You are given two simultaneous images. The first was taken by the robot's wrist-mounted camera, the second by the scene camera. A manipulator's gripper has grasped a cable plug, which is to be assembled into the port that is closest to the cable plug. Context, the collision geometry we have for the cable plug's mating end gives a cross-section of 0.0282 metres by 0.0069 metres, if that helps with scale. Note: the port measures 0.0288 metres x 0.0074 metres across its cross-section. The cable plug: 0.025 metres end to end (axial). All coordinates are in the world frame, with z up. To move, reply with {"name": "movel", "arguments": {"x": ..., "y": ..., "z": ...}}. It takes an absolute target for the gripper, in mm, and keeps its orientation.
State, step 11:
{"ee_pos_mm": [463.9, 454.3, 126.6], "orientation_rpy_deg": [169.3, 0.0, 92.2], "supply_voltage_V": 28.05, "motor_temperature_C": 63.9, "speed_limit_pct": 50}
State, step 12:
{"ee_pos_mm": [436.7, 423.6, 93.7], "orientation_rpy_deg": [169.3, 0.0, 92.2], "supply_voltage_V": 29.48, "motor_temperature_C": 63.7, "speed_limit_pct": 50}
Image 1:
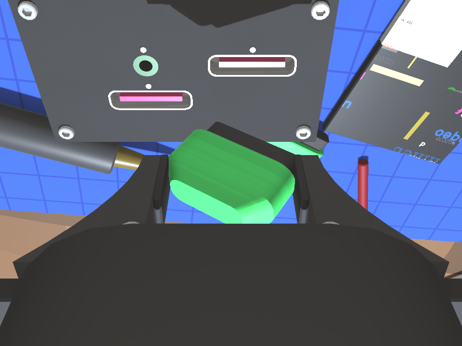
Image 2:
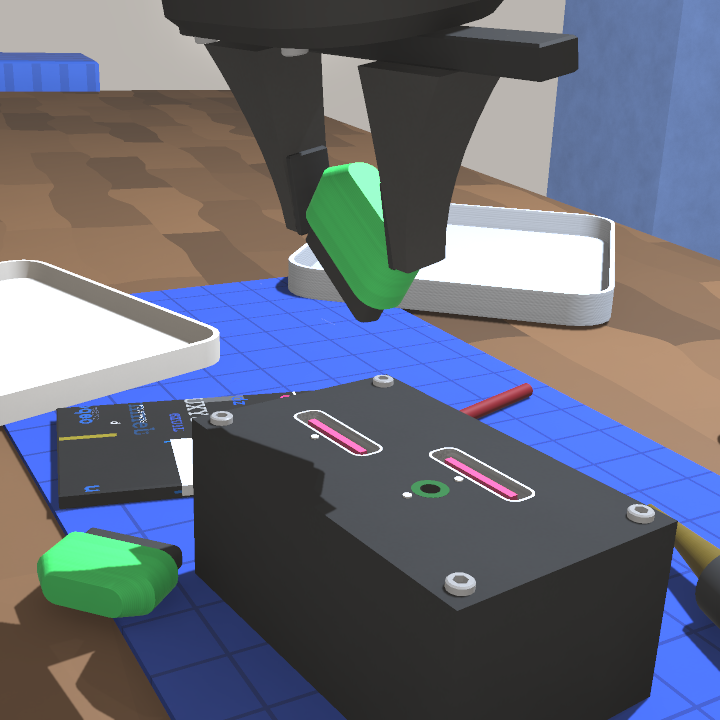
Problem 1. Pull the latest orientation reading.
[169.3, 0.0, 92.2]
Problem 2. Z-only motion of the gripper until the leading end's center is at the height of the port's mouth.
{"name": "movel", "arguments": {"x": 436.7, "y": 423.6, "z": 54.3}}
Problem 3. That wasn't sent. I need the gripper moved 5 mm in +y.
{"name": "movel", "arguments": {"x": 436.7, "y": 428.6, "z": 93.7}}
